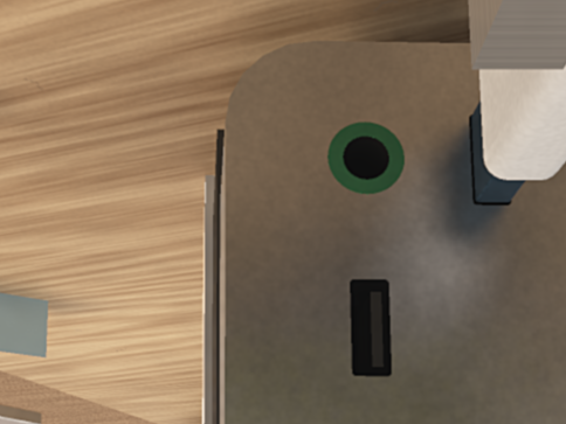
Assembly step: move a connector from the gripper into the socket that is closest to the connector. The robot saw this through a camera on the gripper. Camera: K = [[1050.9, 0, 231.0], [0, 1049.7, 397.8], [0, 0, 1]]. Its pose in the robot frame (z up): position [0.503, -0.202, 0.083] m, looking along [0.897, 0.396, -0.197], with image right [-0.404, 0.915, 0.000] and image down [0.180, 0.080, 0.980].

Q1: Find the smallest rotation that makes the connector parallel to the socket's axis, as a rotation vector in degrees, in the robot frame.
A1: [0, 0, 0]
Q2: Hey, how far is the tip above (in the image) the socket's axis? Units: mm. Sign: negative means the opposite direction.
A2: 0.1
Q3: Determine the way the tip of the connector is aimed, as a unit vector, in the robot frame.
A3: [0.93, 0.38, 0.00]
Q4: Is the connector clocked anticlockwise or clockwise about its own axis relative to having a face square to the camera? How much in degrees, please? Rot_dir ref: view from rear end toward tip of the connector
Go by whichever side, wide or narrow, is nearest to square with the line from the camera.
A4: anticlockwise, 33 deg
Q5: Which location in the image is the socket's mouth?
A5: (489, 159)
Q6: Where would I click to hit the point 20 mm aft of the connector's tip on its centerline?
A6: (539, 81)
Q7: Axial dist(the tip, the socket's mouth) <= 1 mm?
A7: yes
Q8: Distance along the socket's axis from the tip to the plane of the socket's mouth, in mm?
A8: 0.2 mm
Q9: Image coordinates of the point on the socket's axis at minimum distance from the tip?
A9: (490, 159)
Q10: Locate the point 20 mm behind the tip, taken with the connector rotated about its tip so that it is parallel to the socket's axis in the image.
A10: (540, 81)
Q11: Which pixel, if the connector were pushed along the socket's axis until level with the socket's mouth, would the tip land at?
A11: (490, 159)
